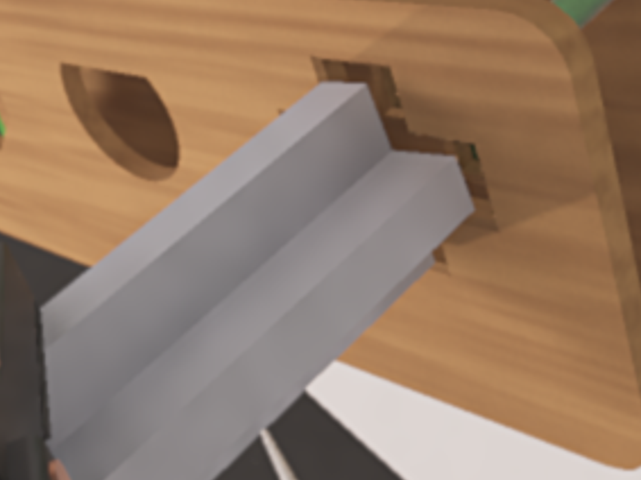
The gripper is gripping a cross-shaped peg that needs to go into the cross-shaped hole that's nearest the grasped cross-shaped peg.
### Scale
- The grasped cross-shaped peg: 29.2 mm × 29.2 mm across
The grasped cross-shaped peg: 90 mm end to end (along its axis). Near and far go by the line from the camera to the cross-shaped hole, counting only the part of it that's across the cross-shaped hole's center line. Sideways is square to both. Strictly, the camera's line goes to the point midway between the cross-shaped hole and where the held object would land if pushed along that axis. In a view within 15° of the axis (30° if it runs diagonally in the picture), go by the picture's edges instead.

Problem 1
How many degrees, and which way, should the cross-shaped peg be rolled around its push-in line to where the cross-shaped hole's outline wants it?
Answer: 6° clockwise.
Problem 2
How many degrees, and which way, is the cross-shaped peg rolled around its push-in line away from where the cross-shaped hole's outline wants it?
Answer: 6° counterclockwise.
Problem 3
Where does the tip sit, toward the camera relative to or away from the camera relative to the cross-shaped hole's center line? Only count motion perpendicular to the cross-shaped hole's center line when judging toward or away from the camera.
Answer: toward
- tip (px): x=378, y=173
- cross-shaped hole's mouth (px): x=380, y=166
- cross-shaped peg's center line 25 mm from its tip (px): x=260, y=278
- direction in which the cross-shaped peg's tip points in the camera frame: [0.72, -0.53, 0.45]
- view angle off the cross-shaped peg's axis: 54°
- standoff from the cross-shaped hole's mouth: 3.0 mm
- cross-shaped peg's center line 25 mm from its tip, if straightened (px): x=260, y=278
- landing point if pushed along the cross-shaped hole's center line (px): x=392, y=161
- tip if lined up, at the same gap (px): x=367, y=178
